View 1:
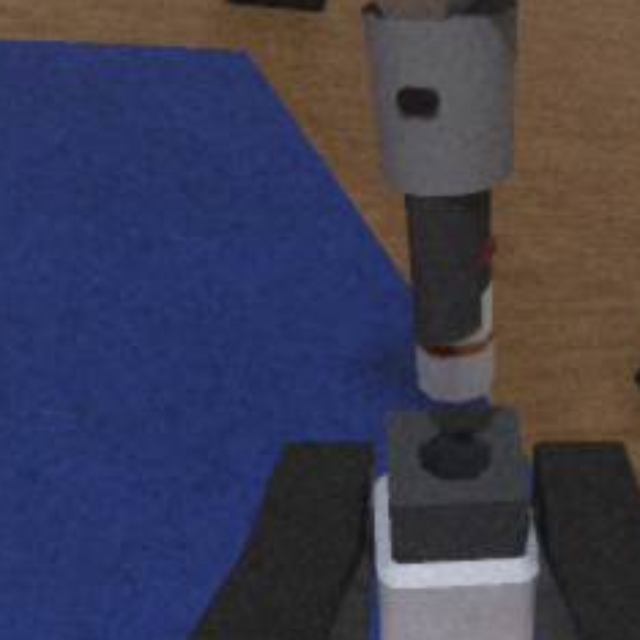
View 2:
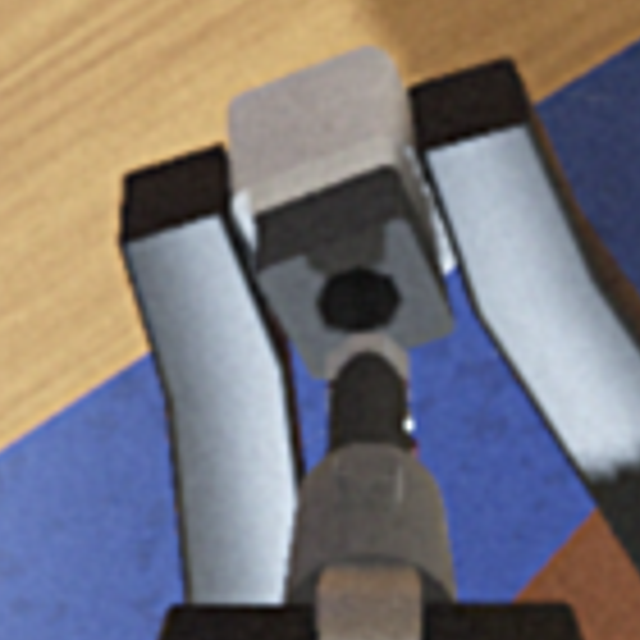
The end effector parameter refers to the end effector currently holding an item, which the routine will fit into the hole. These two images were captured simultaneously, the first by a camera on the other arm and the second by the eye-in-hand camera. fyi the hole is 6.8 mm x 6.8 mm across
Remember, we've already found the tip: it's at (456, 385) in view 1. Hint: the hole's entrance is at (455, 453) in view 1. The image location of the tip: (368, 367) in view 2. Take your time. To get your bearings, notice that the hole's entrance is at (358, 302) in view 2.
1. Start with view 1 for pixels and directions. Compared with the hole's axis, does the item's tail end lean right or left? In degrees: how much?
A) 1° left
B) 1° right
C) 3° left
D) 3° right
C
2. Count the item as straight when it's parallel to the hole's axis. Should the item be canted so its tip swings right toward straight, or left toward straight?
Left
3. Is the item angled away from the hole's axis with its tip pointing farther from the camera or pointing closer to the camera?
closer
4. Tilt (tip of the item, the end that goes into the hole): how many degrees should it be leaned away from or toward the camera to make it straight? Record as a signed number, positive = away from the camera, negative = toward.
11°
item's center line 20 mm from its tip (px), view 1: (448, 182)
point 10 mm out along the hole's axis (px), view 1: (456, 375)
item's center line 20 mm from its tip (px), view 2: (369, 506)
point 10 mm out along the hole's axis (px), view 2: (370, 379)
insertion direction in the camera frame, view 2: [-0.08, -0.72, 0.69]
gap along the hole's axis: 8.7 mm
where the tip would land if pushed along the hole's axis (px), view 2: (357, 301)
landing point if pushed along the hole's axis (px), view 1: (455, 452)
